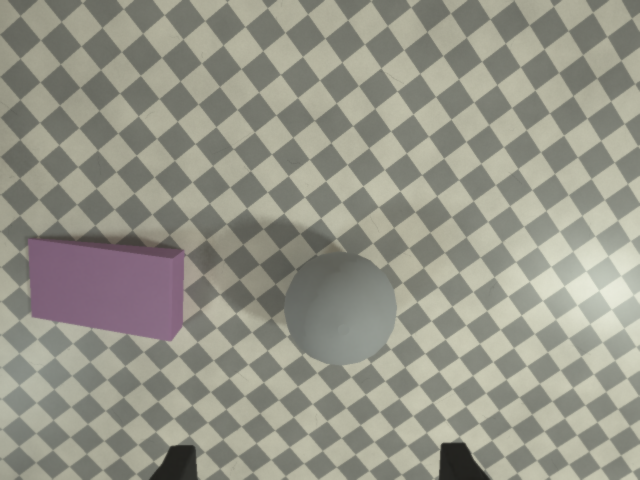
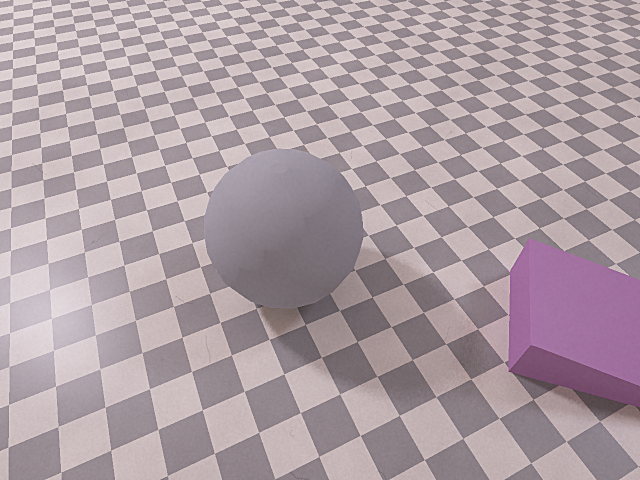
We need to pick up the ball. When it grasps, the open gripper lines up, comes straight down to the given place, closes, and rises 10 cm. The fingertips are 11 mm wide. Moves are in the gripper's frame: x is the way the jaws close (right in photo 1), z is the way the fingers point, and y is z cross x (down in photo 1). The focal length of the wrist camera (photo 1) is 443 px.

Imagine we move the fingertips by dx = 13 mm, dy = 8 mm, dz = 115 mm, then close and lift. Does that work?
No

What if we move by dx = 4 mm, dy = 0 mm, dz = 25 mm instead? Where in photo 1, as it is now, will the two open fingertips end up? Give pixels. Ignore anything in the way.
(228, 415) and (431, 413)

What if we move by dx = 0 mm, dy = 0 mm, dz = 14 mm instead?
(208, 434) and (427, 432)
